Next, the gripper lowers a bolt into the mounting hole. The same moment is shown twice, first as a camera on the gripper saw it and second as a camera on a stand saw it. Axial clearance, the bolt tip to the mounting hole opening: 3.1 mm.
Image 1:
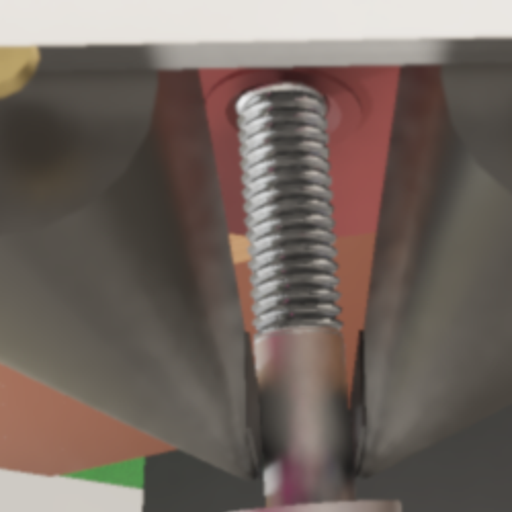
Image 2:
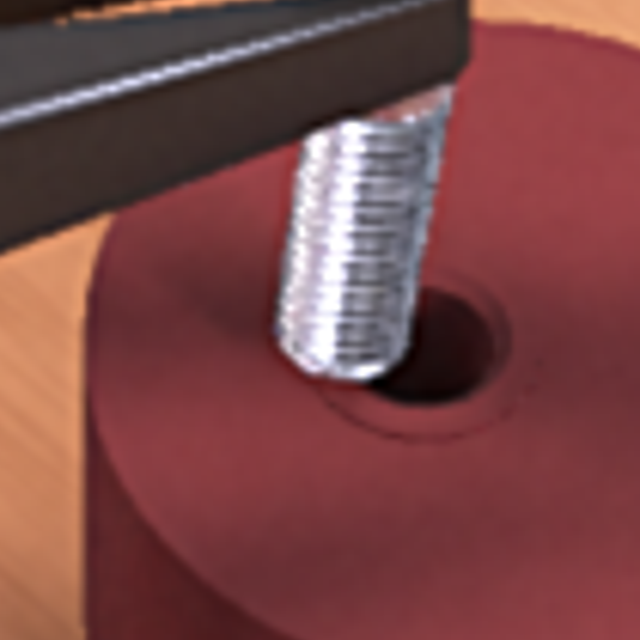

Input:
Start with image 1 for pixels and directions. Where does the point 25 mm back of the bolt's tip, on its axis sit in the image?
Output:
(291, 240)
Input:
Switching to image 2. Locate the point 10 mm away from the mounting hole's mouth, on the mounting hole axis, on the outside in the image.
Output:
(425, 284)
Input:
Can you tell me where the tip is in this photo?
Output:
(340, 332)
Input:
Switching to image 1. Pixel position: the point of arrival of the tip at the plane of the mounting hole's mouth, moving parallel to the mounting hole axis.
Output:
(281, 85)
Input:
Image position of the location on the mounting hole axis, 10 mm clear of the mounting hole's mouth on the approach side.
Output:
(281, 165)
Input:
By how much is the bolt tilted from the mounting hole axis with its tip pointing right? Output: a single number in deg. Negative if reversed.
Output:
-6
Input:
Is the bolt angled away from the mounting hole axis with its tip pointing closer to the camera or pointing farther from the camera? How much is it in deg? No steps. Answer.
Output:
5 degrees closer
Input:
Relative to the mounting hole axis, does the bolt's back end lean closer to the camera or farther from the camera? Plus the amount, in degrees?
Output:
5 degrees farther
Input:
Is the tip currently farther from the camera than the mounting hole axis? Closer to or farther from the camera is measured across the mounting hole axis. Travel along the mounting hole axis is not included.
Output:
no
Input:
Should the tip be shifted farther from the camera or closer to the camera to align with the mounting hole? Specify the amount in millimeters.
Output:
10 mm farther
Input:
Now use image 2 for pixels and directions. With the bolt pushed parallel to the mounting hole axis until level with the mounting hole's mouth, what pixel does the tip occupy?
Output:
(339, 347)
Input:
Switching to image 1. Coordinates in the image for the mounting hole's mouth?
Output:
(283, 115)
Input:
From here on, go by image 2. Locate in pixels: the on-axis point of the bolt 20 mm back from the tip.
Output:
(360, 213)
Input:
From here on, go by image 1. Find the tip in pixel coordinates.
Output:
(281, 101)
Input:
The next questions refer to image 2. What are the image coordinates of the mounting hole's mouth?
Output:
(421, 335)
